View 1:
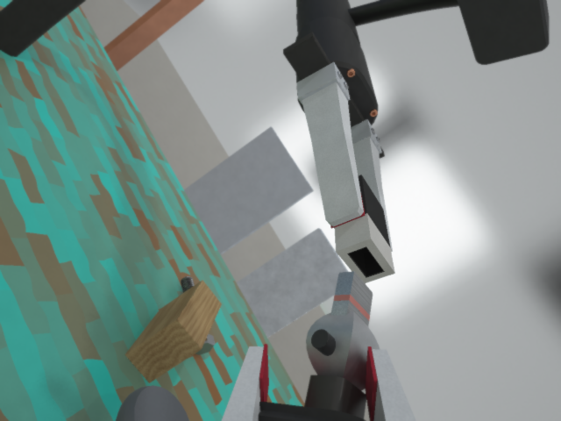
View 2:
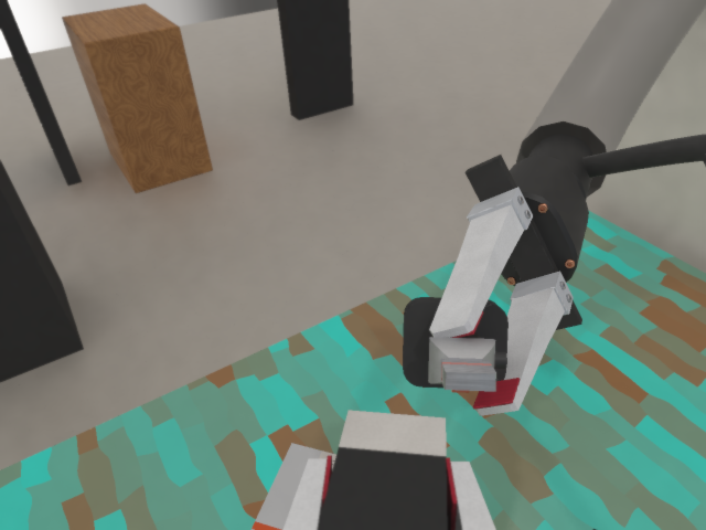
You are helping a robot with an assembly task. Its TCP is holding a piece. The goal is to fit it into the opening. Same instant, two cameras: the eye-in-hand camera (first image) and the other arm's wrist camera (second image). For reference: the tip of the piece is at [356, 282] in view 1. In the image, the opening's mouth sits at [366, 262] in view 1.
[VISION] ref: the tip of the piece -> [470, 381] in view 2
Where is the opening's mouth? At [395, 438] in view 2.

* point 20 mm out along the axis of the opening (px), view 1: [370, 300]
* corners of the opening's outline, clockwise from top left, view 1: [348, 253], [365, 247], [383, 271], [366, 277]
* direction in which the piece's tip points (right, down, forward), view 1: [0.23, -0.80, 0.55]
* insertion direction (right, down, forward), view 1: [0.03, -0.69, 0.72]
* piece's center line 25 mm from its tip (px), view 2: [461, 361]
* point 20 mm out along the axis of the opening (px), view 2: [400, 397]
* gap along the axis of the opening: 27 mm
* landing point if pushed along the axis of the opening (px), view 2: [475, 435]
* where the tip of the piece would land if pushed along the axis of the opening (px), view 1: [351, 230]
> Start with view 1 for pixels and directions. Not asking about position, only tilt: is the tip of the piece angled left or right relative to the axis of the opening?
right
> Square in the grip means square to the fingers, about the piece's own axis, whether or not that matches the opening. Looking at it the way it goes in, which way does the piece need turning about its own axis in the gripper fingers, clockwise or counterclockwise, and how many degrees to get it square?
30.9° clockwise
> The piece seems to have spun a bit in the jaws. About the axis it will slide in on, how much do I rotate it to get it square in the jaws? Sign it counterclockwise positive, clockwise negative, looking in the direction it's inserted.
-30.9°
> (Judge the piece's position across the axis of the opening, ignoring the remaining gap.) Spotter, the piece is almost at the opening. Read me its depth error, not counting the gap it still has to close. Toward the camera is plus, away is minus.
+22 mm
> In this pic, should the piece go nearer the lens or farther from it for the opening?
Farther
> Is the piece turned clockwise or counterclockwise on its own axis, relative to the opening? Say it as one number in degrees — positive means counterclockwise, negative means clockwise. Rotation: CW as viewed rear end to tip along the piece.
-0.6
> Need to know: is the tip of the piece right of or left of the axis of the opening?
left
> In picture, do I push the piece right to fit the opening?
Yes
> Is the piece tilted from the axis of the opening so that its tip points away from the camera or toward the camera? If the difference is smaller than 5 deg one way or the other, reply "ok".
toward
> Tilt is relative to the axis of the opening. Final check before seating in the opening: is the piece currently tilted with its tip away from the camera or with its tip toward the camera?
It is tilted with its tip 9.2° toward the camera.
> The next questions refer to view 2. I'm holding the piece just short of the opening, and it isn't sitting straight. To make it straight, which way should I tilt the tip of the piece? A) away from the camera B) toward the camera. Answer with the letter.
A
